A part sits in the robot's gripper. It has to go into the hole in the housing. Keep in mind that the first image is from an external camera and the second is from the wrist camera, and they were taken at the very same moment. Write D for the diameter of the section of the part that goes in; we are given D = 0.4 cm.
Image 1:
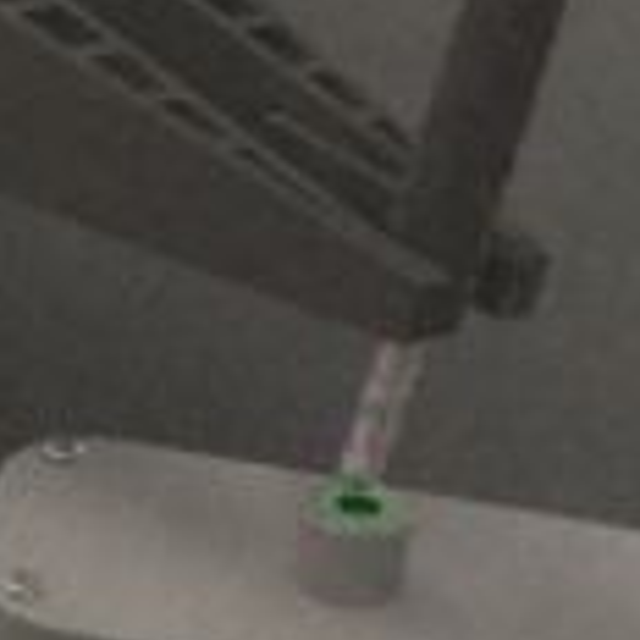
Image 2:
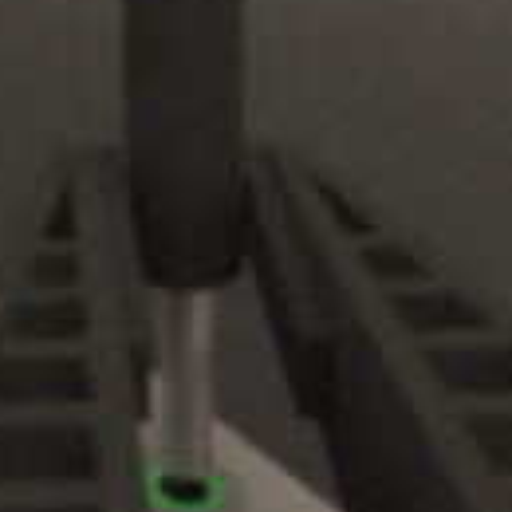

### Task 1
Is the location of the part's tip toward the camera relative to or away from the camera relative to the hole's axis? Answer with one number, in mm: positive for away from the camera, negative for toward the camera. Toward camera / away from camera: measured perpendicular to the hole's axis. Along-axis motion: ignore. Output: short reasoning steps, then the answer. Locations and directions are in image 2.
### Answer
Image 2: tip at x=187, y=471, hole at x=183, y=488
Image 1: tip at x=356, y=483, hole at x=358, y=505
Let g be the gap along the axis, d the offset away from image 2's camera, and s the offset to the right in image 2
s ≈ 0.1 mm
In image 2 it looks 1.3 mm out along the axis: 0.81 g + 0.59 d = 1.3
In image 1 it looks 2.0 mm out along the axis: 0.88 g - 0.35 d - 0.33 s = 2.0
Solving: g = 2.1 mm, d = -0.6 mm
Answer: -0.6
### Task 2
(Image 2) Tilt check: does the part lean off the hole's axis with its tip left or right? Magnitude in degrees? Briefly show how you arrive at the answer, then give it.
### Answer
Tip at x=187, y=471
30 mm back along its center line: x=184, y=117
If it were straight, that would be at x=238, y=130
The difference has a component of 56.1 px left
At about 13.66 px/mm, that's 56.1 / 13.66 = 4.1 mm
Its top leans asin(4.1 / 30) = 8° that way, so its tip points right
Answer: Right, 8 deg
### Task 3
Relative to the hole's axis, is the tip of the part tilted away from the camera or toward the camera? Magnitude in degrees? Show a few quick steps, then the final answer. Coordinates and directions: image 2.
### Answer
If it were straight, the part would be seen about 54° from end-on
It's seen about 57° from end-on
Its top leans 57 - 54 = 3° away from the camera, so its tip points toward the camera
Answer: Toward, 3 deg
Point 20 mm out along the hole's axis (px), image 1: x=391, y=314
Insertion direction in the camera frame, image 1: [-0.08, 0.90, 0.44]
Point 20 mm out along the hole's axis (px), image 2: x=215, y=270
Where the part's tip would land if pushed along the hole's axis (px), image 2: x=184, y=493
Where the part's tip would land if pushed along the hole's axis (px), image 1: x=352, y=502
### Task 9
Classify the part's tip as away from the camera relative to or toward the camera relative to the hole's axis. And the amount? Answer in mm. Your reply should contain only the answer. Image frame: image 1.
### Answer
Away, 0.4 mm
